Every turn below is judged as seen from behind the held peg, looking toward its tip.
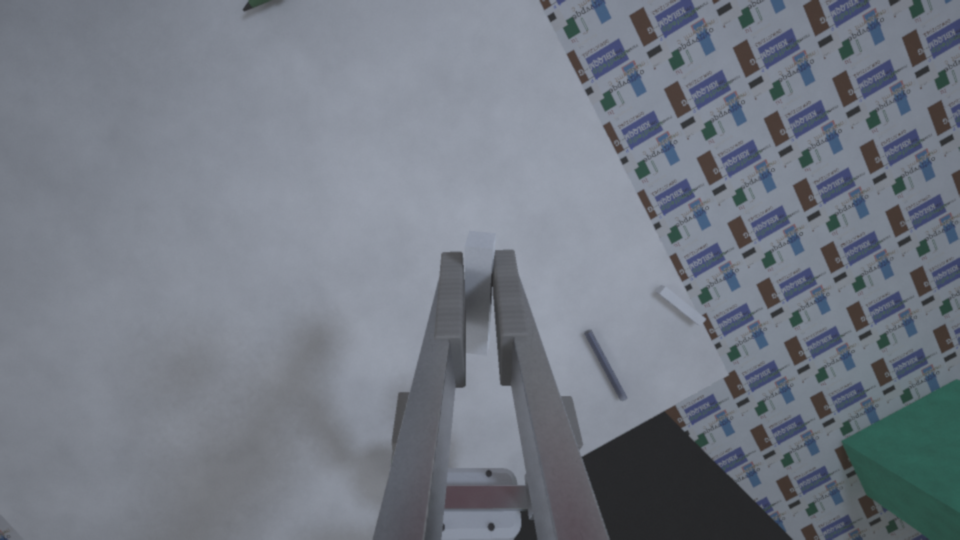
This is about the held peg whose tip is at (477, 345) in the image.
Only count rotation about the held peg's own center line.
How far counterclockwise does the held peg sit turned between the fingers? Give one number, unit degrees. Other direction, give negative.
-10
